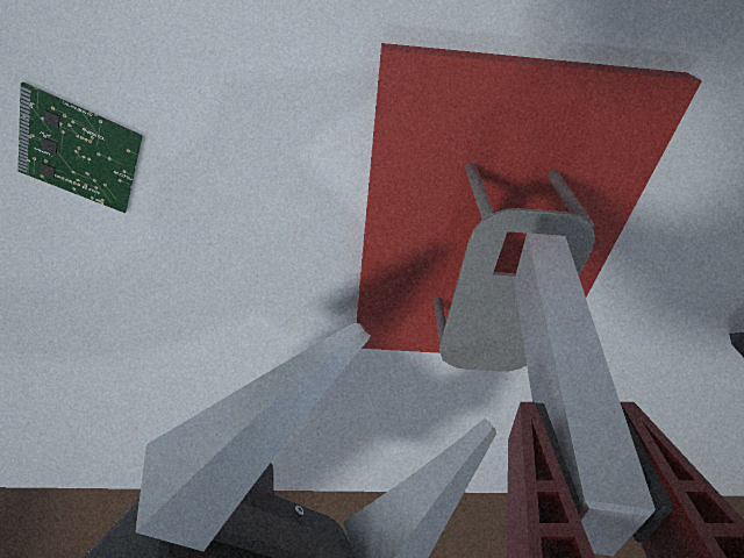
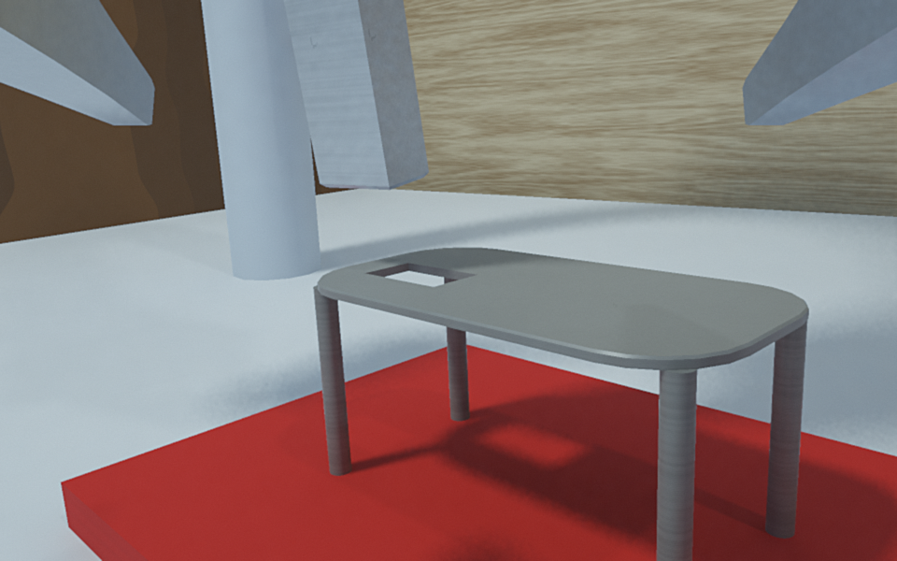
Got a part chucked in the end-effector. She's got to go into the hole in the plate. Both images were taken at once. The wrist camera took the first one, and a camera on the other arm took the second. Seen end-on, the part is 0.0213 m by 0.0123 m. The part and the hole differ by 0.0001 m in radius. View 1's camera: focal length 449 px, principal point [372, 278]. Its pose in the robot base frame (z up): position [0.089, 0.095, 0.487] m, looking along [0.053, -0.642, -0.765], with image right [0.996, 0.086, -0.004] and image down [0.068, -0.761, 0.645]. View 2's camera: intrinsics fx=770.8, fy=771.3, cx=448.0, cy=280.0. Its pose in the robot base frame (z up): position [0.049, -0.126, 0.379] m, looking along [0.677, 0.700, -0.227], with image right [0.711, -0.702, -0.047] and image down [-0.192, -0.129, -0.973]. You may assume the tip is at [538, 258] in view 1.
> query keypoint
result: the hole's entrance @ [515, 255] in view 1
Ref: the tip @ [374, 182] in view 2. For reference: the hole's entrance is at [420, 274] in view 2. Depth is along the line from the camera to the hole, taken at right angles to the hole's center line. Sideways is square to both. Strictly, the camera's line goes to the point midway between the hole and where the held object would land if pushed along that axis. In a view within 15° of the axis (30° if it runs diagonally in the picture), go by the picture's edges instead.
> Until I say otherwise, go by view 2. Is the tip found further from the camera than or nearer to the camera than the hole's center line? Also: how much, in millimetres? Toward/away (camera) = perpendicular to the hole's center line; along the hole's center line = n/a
further, 10 mm
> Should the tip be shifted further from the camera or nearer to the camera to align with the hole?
nearer
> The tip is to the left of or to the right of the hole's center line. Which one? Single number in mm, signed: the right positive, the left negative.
-8
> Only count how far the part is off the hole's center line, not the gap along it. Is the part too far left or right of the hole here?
left
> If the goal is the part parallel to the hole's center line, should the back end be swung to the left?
no
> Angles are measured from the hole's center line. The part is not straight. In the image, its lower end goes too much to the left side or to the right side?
right
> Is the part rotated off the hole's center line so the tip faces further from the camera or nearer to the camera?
further
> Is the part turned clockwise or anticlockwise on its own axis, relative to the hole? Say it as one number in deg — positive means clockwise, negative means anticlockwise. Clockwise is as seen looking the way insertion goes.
-5.0
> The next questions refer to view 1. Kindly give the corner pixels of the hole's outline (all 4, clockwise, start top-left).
[507, 231], [539, 234], [522, 276], [492, 274]
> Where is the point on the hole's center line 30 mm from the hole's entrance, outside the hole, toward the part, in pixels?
[535, 307]
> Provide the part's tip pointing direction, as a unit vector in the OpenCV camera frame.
[0.14, -0.64, 0.76]
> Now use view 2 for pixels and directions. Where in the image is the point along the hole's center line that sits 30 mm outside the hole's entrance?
[411, 128]
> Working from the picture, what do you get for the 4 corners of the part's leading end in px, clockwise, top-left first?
[326, 187], [360, 175], [423, 177], [389, 190]
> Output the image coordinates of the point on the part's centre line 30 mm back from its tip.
[349, 38]
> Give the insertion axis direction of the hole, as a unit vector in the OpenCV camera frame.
[0.05, 0.97, 0.23]
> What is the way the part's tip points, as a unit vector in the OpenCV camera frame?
[0.14, 0.94, 0.32]
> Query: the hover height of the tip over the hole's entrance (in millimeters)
19 mm
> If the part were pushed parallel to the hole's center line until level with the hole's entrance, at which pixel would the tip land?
[380, 267]
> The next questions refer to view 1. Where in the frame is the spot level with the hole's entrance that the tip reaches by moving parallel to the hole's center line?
[524, 228]
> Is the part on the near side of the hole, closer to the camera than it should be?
Yes
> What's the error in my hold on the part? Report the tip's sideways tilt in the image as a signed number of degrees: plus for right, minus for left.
6.8°
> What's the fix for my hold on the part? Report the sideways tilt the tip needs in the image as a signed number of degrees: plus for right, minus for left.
-6.8°
